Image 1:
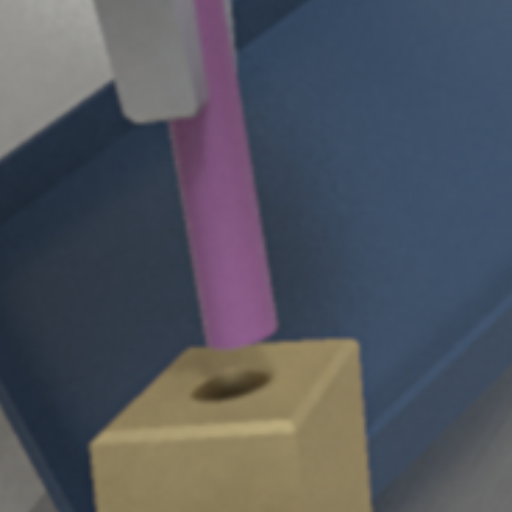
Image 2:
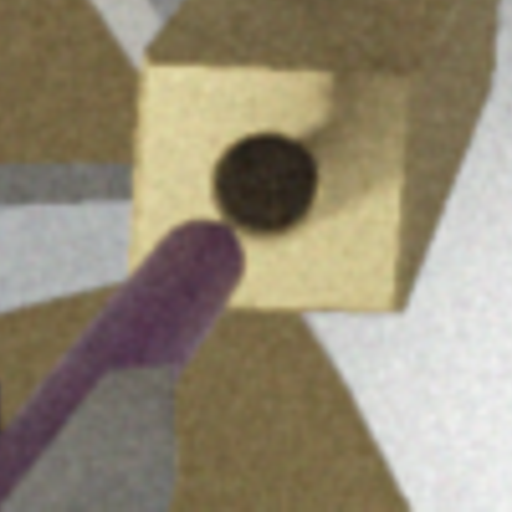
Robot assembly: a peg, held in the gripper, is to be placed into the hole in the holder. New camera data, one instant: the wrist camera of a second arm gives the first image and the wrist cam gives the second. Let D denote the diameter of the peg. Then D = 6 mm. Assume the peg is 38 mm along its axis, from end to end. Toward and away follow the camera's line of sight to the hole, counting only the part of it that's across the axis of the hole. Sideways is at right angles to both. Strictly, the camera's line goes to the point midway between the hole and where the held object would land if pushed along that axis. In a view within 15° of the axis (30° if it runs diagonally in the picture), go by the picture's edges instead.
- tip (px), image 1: (242, 334)
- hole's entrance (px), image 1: (230, 383)
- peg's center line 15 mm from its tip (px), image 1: (216, 179)
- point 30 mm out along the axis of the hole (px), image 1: (202, 74)
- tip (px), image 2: (198, 264)
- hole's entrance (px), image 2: (266, 184)
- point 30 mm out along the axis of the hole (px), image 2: (111, 448)
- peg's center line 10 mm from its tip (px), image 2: (143, 338)
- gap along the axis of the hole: 5.9 mm
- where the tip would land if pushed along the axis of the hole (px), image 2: (225, 220)
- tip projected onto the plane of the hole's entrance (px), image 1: (247, 394)
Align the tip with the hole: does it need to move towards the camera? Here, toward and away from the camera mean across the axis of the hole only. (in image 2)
yes
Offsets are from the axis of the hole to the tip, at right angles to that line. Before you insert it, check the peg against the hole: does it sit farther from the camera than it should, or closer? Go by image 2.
Farther
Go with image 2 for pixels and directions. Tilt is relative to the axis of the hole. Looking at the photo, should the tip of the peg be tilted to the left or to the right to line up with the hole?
To the left.
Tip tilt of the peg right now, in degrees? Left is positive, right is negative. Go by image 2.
-3.1°
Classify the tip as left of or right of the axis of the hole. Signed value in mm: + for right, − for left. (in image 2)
-1.1
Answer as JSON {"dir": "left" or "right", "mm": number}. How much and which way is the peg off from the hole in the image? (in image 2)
{"dir": "left", "mm": 1.1}
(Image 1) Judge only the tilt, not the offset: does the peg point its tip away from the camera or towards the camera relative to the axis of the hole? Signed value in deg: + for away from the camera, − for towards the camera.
0.3
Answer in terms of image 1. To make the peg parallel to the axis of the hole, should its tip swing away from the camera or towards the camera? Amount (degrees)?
0.3° towards
